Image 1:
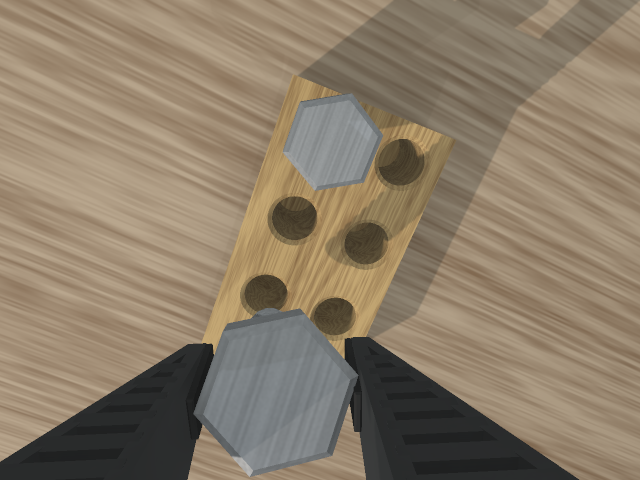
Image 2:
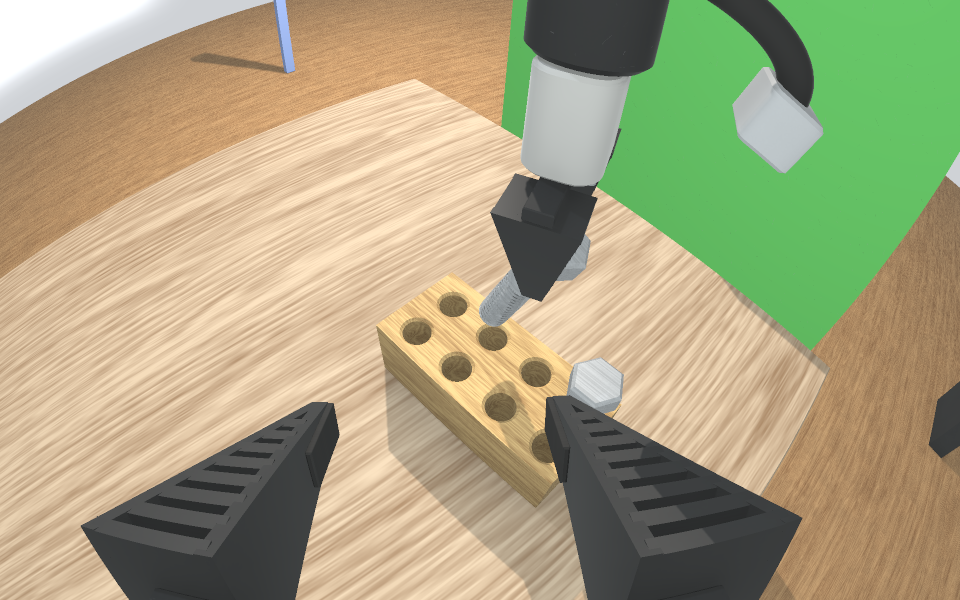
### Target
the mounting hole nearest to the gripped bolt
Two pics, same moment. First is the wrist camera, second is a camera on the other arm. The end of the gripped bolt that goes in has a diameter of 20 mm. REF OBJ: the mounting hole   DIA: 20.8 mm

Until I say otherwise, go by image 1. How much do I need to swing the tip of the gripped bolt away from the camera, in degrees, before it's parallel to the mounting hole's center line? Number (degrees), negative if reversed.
-21.8

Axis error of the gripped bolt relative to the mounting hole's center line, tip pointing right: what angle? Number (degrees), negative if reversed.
-1.6

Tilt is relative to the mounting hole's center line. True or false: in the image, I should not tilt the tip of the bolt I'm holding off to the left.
True

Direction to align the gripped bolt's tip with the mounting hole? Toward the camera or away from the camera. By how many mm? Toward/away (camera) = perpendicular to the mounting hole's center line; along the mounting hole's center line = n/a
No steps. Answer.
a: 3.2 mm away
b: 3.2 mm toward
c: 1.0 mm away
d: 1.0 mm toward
d

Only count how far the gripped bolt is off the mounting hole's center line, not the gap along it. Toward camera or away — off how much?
1.0 mm away from the camera.

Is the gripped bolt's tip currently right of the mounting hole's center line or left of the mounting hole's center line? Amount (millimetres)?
Right, 4.0 mm

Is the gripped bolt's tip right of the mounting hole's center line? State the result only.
Yes

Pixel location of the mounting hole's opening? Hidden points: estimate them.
(266, 296)

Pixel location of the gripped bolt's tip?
(270, 331)

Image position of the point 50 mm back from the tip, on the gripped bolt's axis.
(273, 355)

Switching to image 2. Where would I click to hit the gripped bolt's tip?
(492, 313)

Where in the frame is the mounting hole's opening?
(493, 337)

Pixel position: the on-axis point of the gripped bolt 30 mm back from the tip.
(511, 293)

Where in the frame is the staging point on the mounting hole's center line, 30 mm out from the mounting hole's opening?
(496, 310)

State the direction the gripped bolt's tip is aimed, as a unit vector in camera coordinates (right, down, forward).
[-0.35, 0.41, 0.84]

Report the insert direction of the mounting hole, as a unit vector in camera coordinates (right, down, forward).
[-0.05, 0.64, 0.77]

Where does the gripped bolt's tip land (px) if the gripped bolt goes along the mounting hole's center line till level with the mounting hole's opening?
(489, 340)

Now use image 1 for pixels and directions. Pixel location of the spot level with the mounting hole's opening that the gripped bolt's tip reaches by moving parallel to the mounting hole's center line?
(274, 299)

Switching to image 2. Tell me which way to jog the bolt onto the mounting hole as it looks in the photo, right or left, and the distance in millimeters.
Right, 2.6 millimeters

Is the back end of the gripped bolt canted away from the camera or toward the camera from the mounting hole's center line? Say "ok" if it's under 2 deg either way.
Toward

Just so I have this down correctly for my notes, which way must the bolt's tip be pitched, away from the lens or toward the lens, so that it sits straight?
Toward
